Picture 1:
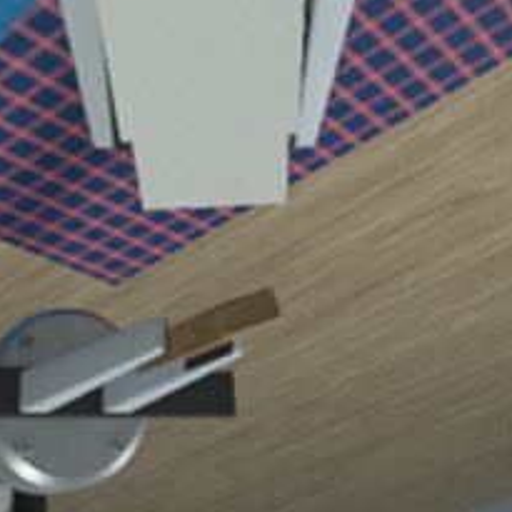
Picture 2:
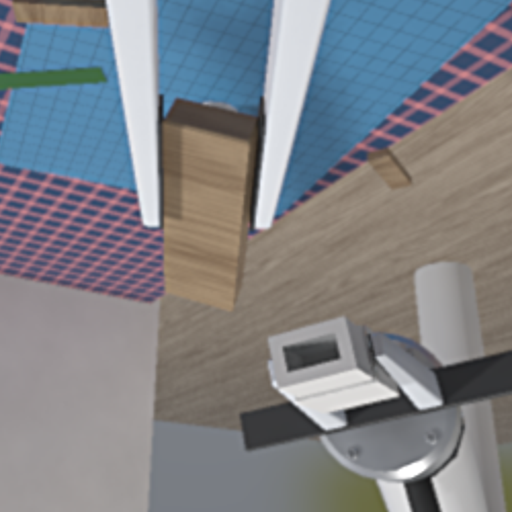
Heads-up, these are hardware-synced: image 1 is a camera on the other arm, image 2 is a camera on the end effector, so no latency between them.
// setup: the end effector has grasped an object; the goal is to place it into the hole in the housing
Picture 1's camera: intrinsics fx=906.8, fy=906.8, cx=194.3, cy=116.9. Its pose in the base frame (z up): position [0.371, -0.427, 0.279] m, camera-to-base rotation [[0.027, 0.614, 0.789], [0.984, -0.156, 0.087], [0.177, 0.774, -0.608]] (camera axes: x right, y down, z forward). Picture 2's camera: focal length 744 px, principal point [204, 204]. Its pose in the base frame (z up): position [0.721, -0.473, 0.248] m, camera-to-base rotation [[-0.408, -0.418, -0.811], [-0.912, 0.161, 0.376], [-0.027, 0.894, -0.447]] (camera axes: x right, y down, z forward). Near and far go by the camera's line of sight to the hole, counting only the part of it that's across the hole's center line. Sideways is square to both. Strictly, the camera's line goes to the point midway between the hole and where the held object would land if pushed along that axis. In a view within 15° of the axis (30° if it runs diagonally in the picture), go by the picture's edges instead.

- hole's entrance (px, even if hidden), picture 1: [213, 170]
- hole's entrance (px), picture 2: [311, 352]
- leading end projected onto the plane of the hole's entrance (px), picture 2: [287, 339]
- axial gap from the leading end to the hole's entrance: 61.1 mm

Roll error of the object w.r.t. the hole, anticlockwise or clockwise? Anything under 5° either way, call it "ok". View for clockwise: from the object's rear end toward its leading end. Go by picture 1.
clockwise

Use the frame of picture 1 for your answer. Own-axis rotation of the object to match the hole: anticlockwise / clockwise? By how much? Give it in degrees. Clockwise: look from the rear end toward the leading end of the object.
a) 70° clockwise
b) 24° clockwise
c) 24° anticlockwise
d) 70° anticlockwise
c
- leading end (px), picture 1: [250, 311]
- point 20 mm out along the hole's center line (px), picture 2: [289, 340]
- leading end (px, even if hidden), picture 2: [203, 289]

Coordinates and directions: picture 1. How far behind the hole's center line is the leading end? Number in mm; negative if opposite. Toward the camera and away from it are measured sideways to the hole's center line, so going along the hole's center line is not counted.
6.0

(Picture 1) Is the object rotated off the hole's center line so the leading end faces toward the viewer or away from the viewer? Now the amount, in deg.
toward, 17°

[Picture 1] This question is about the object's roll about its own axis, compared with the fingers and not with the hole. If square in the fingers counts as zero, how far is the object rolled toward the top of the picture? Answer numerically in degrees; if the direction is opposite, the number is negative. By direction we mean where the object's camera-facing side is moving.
-18
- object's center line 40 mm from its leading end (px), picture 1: [179, 343]
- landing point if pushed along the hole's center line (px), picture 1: [246, 144]
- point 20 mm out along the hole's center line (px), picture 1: [217, 233]
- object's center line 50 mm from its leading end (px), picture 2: [210, 135]

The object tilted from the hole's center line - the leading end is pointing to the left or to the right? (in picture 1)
right

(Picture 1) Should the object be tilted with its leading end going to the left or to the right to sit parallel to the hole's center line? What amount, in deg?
left, 28°
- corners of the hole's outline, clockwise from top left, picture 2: [282, 346], [334, 332], [341, 358], [287, 372]
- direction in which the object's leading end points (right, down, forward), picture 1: [0.43, -0.39, -0.81]

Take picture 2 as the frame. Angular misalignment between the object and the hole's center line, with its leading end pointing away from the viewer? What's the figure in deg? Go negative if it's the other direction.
11

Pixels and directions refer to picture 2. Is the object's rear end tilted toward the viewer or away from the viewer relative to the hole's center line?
toward
